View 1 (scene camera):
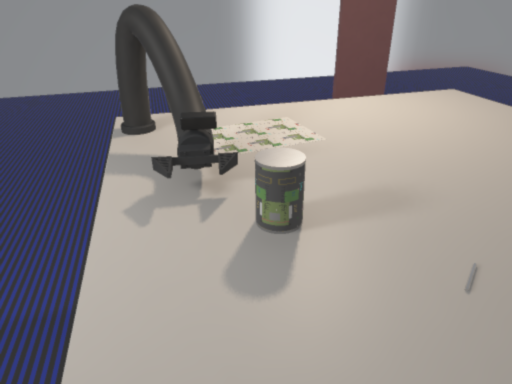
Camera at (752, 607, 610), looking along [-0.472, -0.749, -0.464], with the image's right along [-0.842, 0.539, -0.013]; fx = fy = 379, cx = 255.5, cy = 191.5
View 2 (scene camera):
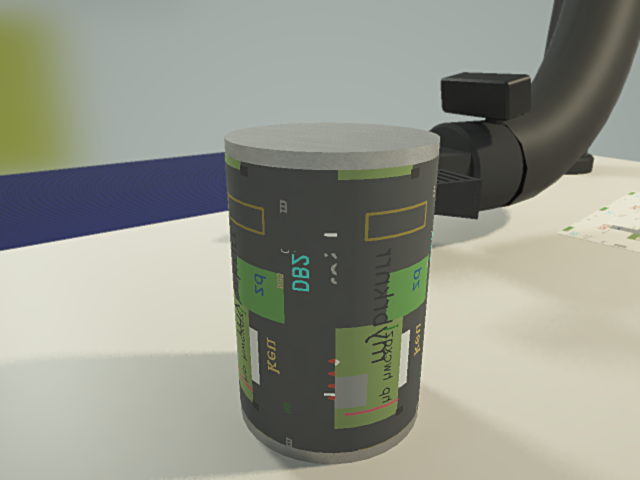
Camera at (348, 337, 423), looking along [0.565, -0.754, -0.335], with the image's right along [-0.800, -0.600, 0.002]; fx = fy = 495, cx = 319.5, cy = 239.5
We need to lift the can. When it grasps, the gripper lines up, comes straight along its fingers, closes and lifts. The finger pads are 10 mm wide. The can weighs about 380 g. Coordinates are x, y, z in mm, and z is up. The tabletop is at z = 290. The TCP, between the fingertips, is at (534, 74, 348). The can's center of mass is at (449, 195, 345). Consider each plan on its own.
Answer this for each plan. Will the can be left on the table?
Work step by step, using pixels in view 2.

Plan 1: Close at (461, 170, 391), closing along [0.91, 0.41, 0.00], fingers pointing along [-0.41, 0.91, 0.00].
Open fingertips: (251, 144) and (443, 151)
Their height above the table: 101 mm
Way in: clear.
The fingers overlap it by 9 mm from their tips.
They meet a corner or a slope.
That's too steep for friction to hold.
Answer: Yes.

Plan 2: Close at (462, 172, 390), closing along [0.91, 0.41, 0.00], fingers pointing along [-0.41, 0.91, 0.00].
Open fingertips: (247, 146) and (439, 154)
Their height above the table: 100 mm
Way in: clear.
The fingers overlap it by 11 mm from their tips.
They meet a corner or a slope.
That's too steep for friction to hold.
Answer: Yes.
